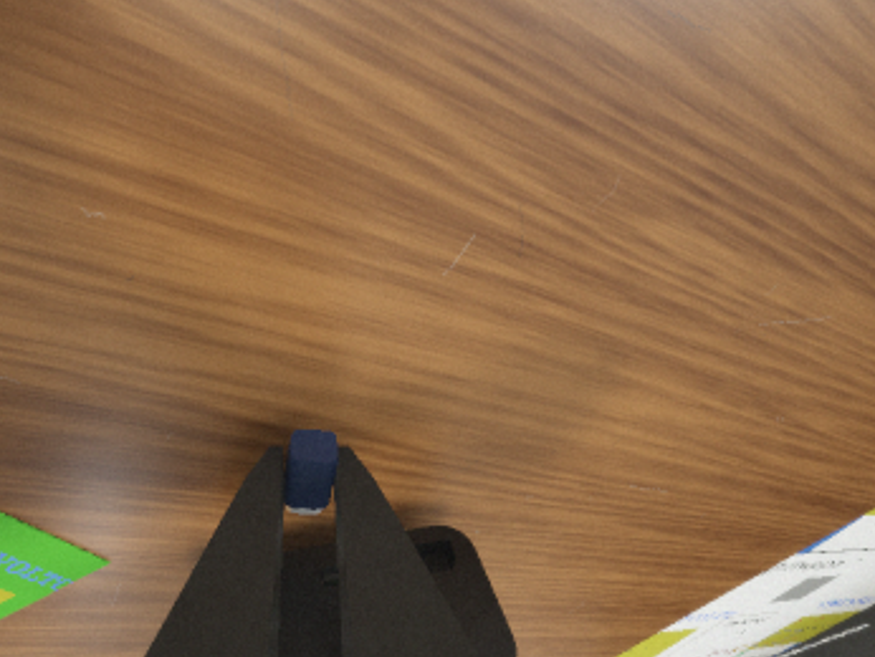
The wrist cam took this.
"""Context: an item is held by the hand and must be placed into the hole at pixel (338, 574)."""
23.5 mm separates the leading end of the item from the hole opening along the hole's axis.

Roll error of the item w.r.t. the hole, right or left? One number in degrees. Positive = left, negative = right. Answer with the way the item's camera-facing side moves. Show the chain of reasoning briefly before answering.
Across its tip, its midline runs from (285, 503) to (322, 505)
Matched to the hole, that would run from (285, 506) to (322, 502)
So it's rolled about 11° left
So: 11

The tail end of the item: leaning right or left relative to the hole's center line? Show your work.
Tip at (304, 504)
20 mm back along its center line: (310, 466)
If it were straight, that would be at (303, 464)
The difference has a component of 7.0 px right
At about 3.71 px/mm, that's 7.0 / 3.71 = 1.9 mm
Its tail end leans asin(1.9 / 20) = 5° that way, so its tip points left
So: right

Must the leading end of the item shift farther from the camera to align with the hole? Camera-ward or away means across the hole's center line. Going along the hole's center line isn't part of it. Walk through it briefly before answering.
Tip at (304, 504), hole at (338, 574)
Gap along the axis ≈ 23.5 mm
Pushed straight in, it lands at (304, 544)
Its miss has a component of 28.5 px farther from the camera
Scale that way ≈ 3.01 px/mm
Offset = 28.5 / 3.01 = 9.5 mm
So: no

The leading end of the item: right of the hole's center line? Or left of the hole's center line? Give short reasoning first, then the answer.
Tip at (304, 504), hole at (338, 574)
Gap along the axis ≈ 23.5 mm
Pushed straight in, it lands at (304, 544)
Its miss has a component of 34.6 px left
Scale that way ≈ 3.18 px/mm
Offset = 34.6 / 3.18 = 10.9 mm
So: left
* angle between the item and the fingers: 73°
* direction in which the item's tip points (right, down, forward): [-0.09, 0.71, 0.70]
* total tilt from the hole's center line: 6°
